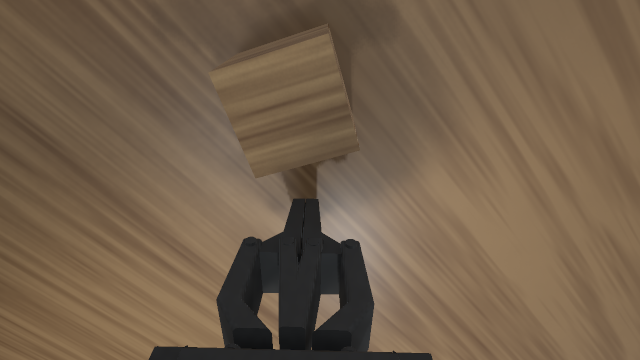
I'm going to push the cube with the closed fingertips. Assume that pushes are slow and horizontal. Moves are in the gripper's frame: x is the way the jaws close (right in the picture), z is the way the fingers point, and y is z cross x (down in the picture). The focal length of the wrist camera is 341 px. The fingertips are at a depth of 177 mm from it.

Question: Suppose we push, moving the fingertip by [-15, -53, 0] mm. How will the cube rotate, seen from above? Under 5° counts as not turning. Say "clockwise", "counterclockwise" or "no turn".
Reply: clockwise
